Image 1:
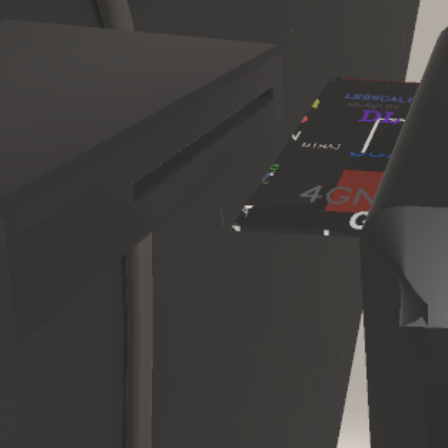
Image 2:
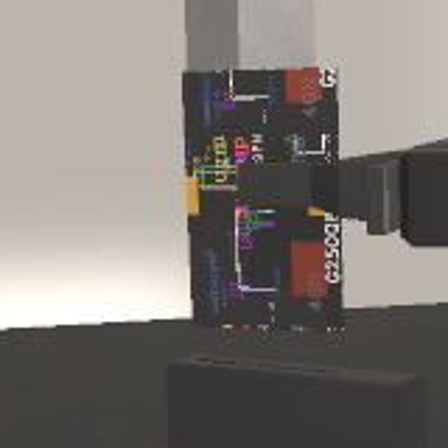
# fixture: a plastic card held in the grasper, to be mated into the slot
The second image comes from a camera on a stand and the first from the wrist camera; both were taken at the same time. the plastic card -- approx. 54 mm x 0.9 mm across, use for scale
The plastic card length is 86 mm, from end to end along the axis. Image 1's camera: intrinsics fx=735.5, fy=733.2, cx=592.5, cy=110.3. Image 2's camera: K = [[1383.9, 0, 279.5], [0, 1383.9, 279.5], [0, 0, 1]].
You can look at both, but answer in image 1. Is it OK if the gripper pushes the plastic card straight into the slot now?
Not yet. Twist the plastic card 10° clockwise, as seen from its tail end. Then guide it straight in.
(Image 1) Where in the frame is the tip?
(290, 139)
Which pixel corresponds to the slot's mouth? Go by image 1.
(217, 132)
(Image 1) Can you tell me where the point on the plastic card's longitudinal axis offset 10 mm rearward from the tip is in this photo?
(347, 143)
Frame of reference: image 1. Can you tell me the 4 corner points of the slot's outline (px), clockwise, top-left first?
(134, 185), (272, 87), (272, 98), (135, 200)
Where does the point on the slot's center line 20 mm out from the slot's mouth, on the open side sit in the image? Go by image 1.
(333, 142)
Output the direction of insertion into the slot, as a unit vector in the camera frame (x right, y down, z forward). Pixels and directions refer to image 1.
[-0.99, -0.09, -0.09]
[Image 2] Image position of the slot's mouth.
(267, 365)
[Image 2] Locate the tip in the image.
(266, 329)
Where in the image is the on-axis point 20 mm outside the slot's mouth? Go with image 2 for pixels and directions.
(265, 307)
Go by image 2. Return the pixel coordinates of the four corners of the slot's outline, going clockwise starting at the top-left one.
(196, 360), (200, 358), (341, 372), (338, 373)
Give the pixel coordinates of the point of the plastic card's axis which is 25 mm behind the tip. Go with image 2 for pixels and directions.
(264, 255)
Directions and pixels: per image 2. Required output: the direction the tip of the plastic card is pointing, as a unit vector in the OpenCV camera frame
[0.03, 0.99, 0.15]
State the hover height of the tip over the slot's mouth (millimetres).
12.5 mm
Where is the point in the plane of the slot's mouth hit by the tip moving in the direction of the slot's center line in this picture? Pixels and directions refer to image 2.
(267, 365)
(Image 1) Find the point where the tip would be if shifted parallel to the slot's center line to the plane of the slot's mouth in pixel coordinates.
(217, 133)
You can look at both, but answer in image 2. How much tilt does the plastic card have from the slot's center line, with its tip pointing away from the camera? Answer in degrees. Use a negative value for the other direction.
1
